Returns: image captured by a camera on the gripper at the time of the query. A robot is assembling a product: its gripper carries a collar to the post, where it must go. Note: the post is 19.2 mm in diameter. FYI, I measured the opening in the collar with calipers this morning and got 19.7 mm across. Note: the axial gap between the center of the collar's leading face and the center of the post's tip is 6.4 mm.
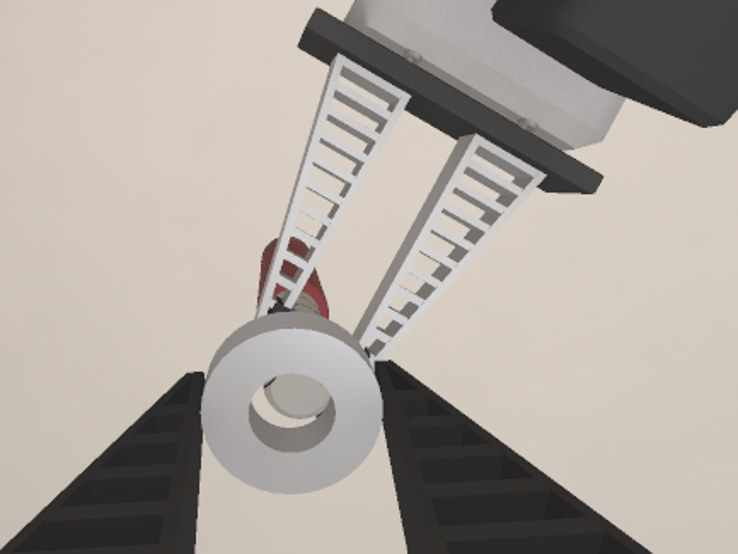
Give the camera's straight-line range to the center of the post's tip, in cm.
15.4 cm
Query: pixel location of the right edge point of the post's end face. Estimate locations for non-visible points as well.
[330, 383]
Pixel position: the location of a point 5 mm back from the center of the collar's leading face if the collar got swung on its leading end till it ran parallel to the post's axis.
[290, 400]
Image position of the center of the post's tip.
[300, 386]
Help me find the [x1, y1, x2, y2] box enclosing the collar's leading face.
[205, 311, 374, 466]
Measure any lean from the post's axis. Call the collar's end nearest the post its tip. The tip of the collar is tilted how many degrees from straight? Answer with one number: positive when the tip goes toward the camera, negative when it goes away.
+7°
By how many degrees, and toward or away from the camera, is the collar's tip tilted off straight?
7 degrees, toward the camera.
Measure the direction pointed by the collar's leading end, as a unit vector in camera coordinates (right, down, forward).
[-0.02, -0.18, 0.98]
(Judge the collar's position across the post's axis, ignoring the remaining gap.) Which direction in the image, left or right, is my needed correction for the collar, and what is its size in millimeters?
Right, 2.6 mm
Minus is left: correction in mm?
2.6 mm
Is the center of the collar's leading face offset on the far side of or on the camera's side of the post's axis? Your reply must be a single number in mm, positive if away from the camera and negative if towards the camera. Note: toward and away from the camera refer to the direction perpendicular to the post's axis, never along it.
-1.8
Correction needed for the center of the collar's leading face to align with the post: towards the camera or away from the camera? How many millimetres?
away, 1.8 mm
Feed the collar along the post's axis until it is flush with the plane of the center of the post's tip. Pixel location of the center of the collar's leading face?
[289, 379]
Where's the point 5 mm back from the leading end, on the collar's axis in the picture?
[291, 402]
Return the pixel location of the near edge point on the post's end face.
[297, 356]
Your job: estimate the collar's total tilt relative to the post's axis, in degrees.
7°
